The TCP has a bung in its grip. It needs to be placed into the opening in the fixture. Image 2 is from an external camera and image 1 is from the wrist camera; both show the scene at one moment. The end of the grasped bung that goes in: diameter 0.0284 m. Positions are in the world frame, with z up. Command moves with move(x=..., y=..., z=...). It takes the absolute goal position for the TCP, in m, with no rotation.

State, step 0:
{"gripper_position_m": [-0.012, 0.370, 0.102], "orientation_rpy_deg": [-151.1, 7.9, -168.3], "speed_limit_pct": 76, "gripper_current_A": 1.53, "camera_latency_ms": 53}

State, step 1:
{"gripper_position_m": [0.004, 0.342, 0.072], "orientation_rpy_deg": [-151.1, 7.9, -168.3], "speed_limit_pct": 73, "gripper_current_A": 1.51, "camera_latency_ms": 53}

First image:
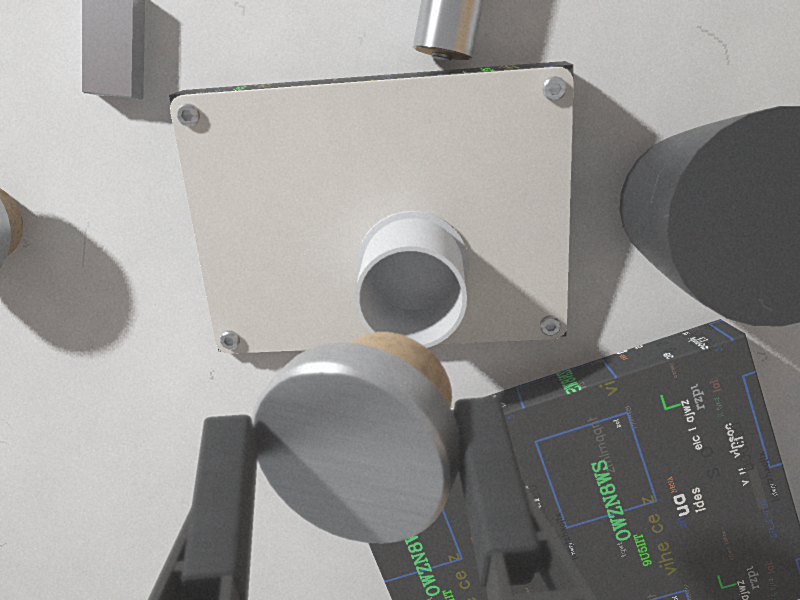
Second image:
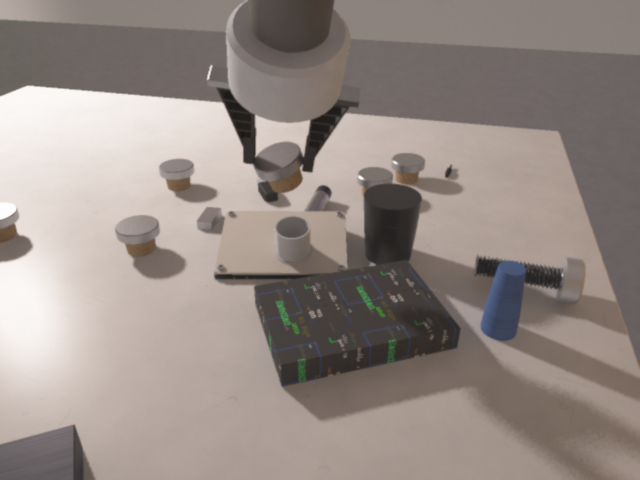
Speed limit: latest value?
73%
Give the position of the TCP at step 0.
[-0.012, 0.370, 0.102]
